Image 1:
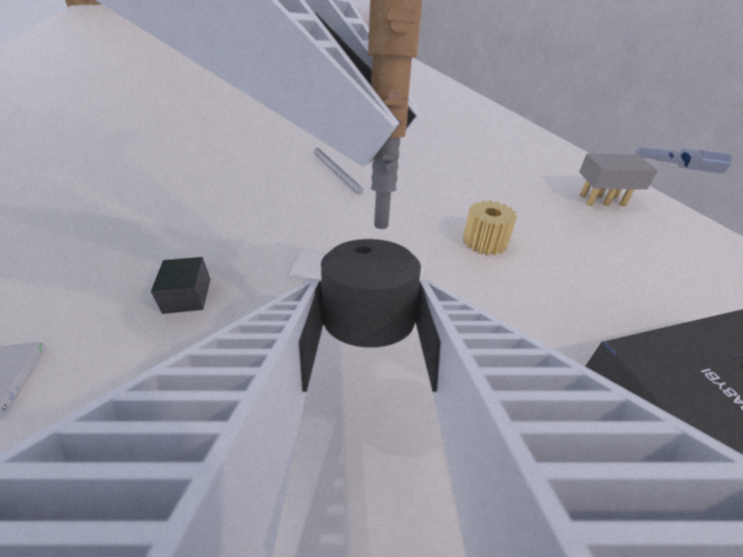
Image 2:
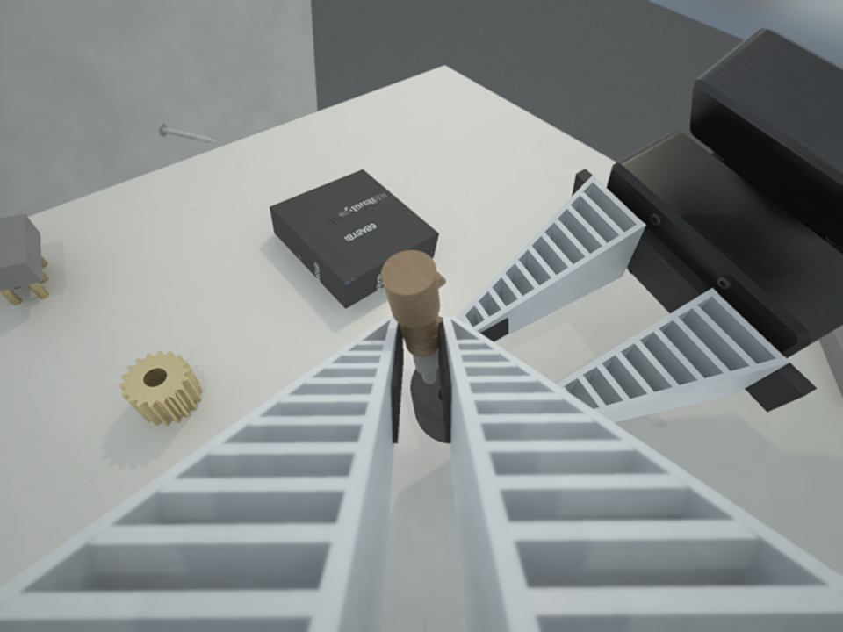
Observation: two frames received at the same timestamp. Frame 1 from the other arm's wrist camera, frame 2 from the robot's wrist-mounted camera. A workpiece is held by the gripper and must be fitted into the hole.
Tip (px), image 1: (381, 227)
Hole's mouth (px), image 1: (363, 249)
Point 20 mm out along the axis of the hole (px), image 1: (364, 187)
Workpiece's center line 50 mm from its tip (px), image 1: (393, 39)
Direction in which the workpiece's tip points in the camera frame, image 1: [-0.05, 0.88, 0.47]
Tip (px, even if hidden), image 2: (429, 378)
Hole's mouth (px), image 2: (445, 394)
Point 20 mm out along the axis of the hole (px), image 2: (445, 371)
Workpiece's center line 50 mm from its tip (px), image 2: (414, 298)
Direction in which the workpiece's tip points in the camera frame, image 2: [0.10, 0.52, 0.85]
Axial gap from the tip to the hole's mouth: 0.66 cm
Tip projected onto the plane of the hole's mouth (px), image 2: (430, 385)
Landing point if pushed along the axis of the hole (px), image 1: (380, 246)

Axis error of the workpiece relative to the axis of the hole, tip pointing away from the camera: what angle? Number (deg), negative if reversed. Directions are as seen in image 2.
0

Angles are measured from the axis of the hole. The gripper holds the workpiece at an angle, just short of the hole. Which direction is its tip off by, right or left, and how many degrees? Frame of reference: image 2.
Right, 2 degrees

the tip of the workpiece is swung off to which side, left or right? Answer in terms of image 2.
right

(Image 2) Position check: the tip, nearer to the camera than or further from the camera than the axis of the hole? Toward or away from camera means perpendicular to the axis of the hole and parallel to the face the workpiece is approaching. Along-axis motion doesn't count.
Further

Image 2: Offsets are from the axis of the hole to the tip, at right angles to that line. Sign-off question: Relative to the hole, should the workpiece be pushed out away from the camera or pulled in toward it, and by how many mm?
In toward the camera, 3.6 mm

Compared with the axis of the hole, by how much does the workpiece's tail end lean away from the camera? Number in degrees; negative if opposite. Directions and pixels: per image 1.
2

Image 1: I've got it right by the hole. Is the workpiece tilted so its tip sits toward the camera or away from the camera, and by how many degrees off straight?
Tip toward the camera, 2°

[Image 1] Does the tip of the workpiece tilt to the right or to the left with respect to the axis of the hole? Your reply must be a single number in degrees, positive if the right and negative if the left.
-1
